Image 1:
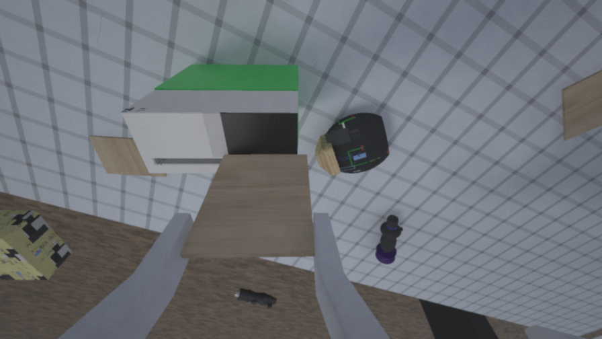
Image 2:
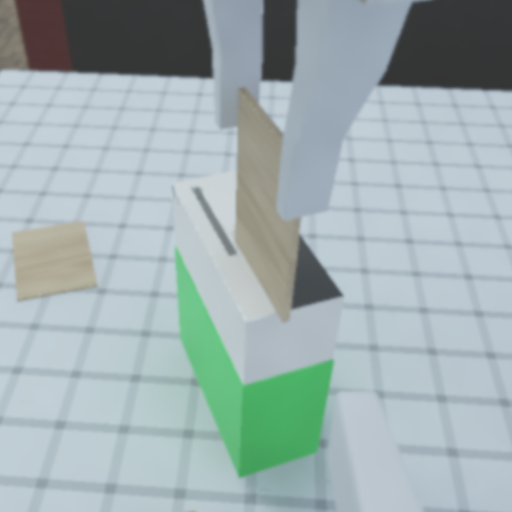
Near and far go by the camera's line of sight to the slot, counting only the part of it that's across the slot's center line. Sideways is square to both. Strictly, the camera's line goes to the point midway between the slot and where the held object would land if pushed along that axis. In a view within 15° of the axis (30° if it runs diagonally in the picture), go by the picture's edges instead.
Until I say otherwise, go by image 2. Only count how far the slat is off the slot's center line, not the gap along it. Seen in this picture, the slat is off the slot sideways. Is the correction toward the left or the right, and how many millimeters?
Toward the left, 16 mm
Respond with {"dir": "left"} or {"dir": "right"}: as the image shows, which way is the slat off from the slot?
{"dir": "right"}
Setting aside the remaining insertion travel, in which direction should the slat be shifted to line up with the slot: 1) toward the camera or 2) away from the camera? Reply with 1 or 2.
2
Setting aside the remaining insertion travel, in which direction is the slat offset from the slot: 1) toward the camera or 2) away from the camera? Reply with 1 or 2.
1
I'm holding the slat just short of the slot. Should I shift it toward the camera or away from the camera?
I should shift it away from the camera.
